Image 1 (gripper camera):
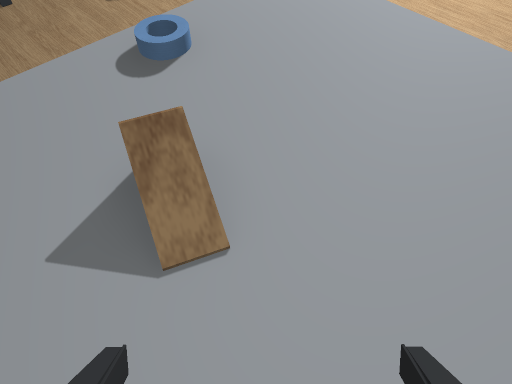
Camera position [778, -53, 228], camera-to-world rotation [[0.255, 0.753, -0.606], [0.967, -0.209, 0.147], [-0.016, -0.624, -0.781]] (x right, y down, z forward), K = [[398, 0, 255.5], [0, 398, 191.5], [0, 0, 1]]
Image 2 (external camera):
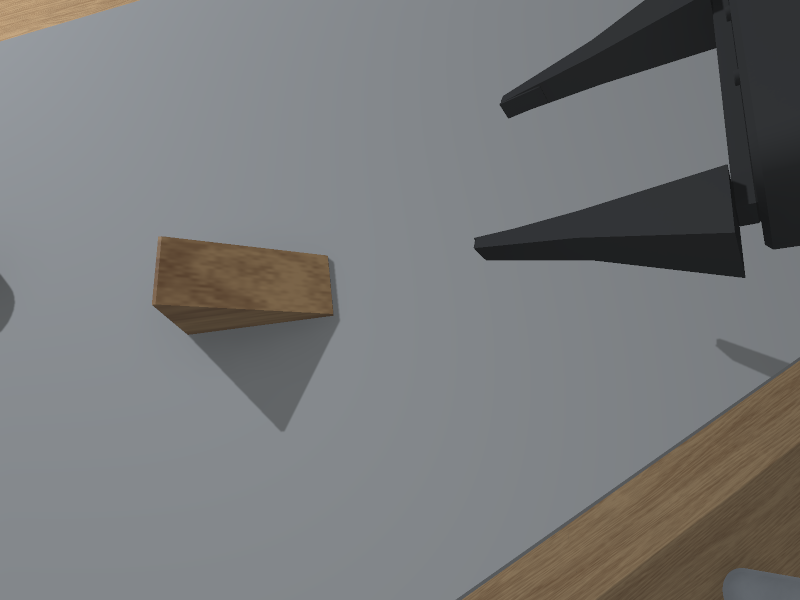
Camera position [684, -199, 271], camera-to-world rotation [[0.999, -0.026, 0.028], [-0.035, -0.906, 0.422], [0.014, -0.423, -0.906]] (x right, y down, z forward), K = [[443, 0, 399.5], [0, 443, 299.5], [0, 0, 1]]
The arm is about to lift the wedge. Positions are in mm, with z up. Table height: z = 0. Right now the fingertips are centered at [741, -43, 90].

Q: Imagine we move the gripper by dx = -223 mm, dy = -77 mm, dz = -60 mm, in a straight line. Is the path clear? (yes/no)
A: no
